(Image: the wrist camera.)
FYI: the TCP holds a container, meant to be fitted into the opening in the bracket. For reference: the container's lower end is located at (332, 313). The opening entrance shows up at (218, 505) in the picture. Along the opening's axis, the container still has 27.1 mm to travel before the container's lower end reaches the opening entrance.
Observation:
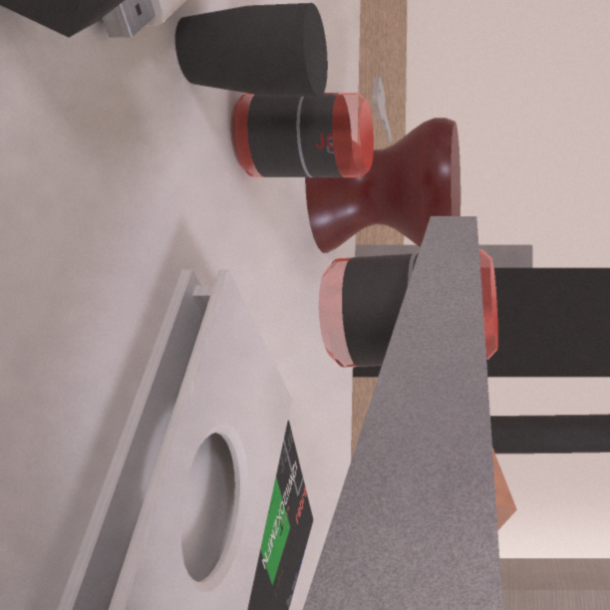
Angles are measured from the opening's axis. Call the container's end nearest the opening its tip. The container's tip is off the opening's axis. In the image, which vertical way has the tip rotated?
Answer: Down
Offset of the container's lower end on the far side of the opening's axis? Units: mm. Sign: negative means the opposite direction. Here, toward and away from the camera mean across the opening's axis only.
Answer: -11.5
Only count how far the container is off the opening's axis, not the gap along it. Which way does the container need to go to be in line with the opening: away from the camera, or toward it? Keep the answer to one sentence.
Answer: It needs to go away from the camera.
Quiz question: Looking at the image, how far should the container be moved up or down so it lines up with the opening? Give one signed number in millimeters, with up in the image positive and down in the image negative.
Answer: -42.4 mm
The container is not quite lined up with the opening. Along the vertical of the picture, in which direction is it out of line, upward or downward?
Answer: Upward
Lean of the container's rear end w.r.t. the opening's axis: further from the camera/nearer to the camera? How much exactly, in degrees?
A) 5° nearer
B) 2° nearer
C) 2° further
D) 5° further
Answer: B
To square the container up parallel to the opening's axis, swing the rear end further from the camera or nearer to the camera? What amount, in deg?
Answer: Further, 2°
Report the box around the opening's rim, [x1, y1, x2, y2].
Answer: [185, 432, 245, 581]
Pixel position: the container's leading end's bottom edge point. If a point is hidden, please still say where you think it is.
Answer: (333, 358)
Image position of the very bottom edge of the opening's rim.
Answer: (213, 580)
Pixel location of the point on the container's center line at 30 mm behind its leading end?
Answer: (467, 305)
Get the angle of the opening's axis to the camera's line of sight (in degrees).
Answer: 68°
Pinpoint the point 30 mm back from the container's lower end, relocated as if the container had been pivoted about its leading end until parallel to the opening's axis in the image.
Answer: (468, 313)
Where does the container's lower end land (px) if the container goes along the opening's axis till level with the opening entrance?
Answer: (209, 313)
